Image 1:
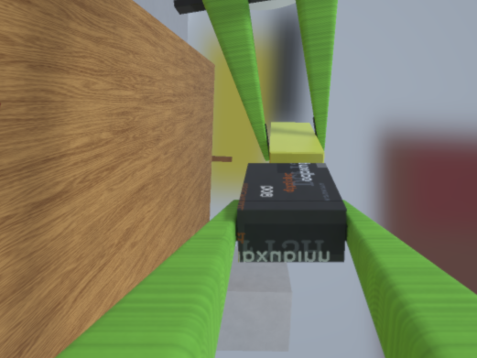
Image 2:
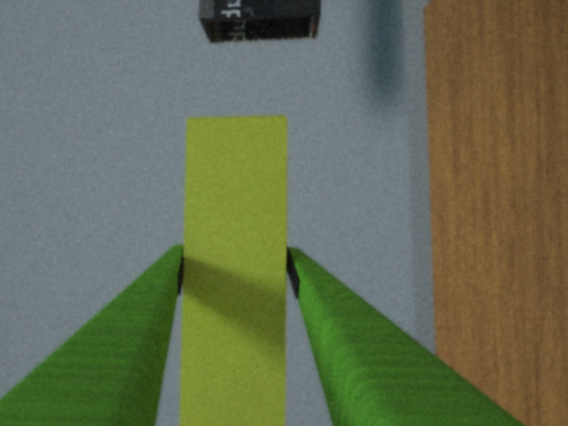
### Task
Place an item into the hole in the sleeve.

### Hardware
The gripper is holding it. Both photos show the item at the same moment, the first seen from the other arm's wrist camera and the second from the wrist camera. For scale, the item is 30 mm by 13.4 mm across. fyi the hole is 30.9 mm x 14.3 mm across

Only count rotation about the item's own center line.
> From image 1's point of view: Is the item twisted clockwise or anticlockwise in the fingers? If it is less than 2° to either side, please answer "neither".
Clockwise

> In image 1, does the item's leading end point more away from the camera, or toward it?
Toward

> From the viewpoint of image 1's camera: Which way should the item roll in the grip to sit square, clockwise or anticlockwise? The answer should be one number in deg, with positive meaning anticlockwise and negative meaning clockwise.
9
